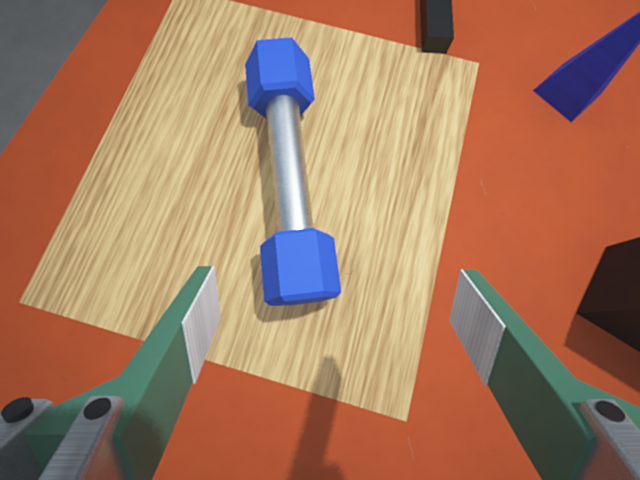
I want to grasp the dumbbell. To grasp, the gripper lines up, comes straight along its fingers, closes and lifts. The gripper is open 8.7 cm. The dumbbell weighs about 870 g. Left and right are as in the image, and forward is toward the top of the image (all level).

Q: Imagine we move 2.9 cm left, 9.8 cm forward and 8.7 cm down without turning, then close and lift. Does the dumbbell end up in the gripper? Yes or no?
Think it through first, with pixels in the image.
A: Open fingertips: [220, 161] and [348, 163]
Their height above the table: 2.6 cm
Way in: clear.
The fingers overlap it by 1.8 cm from their tips.
Width at the pads: 2.4 cm
Once gripped, the pads press on it about 10° from head-on.
Weight: about 870 g
Center of mass: [289, 168]
The pads can hold that.
Answer: Yes
